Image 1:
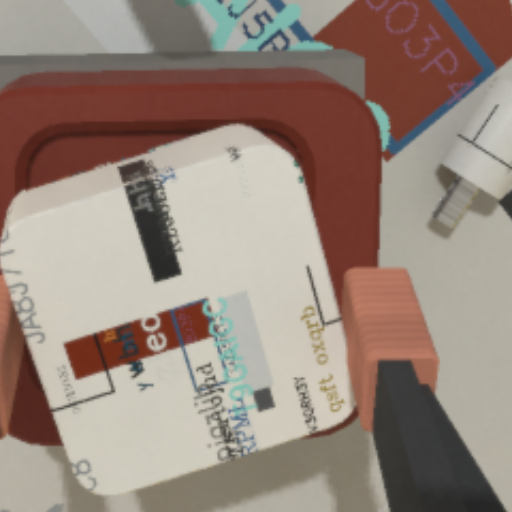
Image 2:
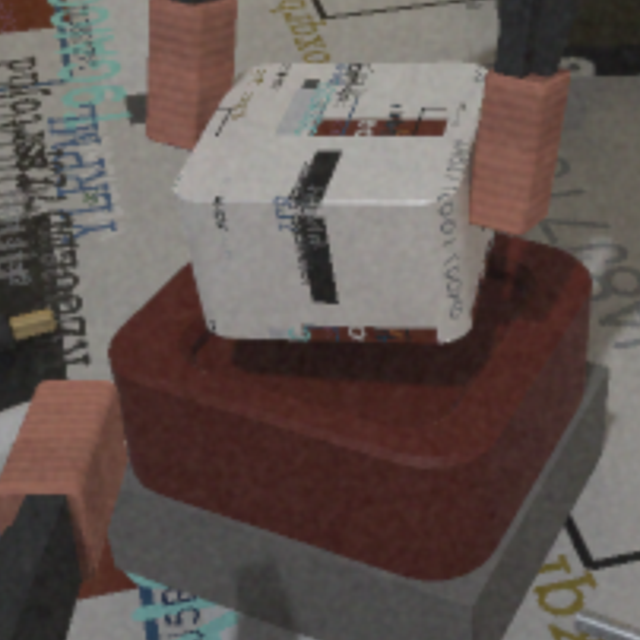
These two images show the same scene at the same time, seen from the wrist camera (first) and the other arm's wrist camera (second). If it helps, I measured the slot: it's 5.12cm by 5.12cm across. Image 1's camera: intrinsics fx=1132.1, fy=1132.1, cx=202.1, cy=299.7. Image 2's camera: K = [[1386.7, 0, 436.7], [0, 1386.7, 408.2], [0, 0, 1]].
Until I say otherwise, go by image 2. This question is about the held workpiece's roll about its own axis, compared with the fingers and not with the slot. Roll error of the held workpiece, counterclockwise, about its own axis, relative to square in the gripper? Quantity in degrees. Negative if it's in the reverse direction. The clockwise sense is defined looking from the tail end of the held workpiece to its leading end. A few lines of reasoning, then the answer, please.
Across its leading end, its midline runs from (234, 260) to (487, 265)
Square in the fingers, that would run from (248, 242) to (478, 285)
So it's rolled about 15° counterclockwise
So: 15
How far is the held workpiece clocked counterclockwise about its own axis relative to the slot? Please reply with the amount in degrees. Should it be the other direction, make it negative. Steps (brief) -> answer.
Across its leading end, its midline runs from (234, 260) to (487, 265)
Matched to the slot, that would run from (247, 242) to (478, 285)
So it's rolled about 15° counterclockwise
So: 15
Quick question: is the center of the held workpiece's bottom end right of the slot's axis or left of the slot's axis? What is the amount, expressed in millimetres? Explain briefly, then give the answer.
Leading end at (359, 263), slot at (362, 311)
Gap along the axis ≈ 11.1 mm
Pushed straight in, it lands at (361, 312)
Its miss has a component of 0.6 px left
Scale that way ≈ 5.33 px/mm
Offset = 0.6 / 5.33 = 0.1 mm
So: 0.1 mm left
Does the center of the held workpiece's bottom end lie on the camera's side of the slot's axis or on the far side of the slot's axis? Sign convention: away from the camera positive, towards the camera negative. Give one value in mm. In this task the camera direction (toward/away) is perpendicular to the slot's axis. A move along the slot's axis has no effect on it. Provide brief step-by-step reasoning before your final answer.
Image 2: leading end at (359, 263), slot at (362, 311)
Image 1: leading end at (168, 282), slot at (167, 267)
Let g be the gap along the axis, d the offset away from image 2's camera, and s the offset to the right in image 2
s ≈ -0.1 mm
In image 2 it looks 8.8 mm out along the axis: 0.8 g + 0.59 d = 8.8
In image 1 it looks 2.7 mm out along the axis: 0.26 g + 0.86 d + 0.43 s = 2.7
Solving: g = 11.1 mm, d = -0.2 mm
So: -0.2
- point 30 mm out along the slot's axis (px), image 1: (171, 315)
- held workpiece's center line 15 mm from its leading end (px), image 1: (177, 305)
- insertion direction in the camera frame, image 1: [-0.05, -0.29, 0.96]
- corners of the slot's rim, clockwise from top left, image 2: (308, 213), (539, 271), (428, 430), (172, 354)
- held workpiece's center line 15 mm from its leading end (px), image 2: (348, 192)
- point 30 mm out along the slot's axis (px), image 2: (354, 172)
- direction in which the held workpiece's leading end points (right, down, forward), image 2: [0.09, 0.76, 0.64]
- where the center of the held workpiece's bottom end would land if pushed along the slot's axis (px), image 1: (167, 266)
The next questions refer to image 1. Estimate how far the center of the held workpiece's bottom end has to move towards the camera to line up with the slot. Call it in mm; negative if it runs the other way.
-0.2
